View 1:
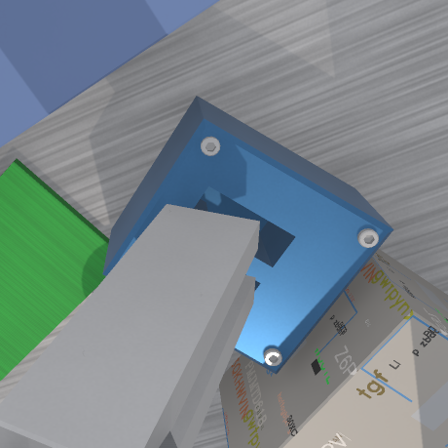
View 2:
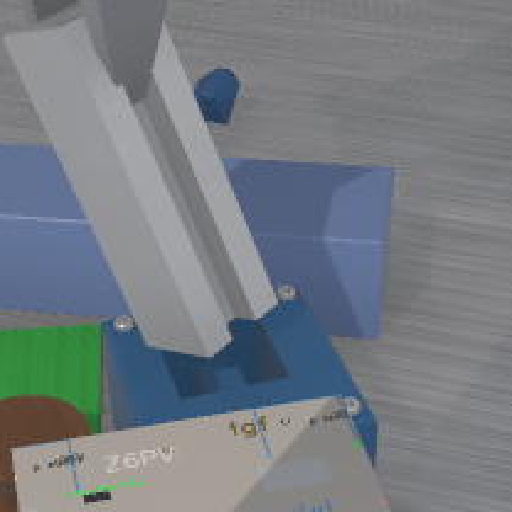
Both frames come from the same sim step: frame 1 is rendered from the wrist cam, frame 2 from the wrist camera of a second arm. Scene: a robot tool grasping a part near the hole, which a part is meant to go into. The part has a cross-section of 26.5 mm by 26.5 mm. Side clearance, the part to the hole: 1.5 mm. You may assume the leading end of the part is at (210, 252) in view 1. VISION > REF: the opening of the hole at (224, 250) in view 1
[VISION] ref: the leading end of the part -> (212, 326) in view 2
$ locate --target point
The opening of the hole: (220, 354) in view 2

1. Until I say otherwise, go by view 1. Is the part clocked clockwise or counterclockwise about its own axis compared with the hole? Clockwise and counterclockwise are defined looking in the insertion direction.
Counterclockwise
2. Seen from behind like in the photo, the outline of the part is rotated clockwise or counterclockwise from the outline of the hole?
counterclockwise
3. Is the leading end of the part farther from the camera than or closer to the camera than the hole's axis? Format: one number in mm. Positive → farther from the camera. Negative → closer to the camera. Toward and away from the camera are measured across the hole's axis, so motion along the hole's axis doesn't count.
-3
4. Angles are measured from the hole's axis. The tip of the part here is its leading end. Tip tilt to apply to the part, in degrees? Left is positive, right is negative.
+22°
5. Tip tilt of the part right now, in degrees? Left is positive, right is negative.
-22°
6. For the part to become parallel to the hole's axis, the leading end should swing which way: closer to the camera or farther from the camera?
Farther
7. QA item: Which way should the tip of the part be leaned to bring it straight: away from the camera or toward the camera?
The tip should be leaned 2° away from the camera.
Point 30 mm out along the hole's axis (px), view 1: (236, 301)
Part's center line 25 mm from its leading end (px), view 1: (182, 299)
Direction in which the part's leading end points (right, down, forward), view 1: [0.47, -0.35, 0.81]
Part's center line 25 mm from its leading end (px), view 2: (177, 245)
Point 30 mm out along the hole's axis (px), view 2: (216, 260)
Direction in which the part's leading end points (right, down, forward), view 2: [0.35, 0.82, 0.46]
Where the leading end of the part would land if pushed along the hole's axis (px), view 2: (213, 344)
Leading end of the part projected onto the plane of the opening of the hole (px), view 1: (208, 243)
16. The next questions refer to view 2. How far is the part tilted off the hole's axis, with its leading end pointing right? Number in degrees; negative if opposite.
19
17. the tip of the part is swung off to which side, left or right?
right
